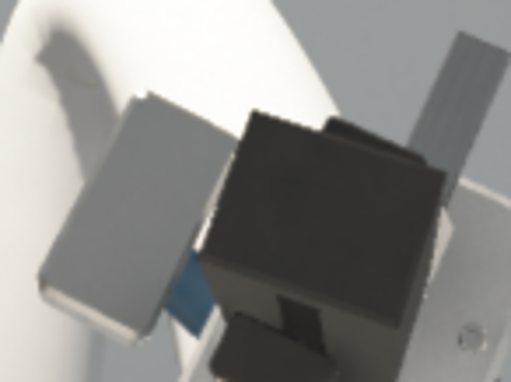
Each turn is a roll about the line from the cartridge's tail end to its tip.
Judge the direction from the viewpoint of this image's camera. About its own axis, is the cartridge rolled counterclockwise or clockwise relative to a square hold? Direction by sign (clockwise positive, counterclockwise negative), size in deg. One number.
-6
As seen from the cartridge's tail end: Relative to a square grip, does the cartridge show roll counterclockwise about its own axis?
no
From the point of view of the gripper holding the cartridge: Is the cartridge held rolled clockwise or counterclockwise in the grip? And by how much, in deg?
clockwise, 6 degrees
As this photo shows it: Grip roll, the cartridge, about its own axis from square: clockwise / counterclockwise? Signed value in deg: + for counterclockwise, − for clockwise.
6
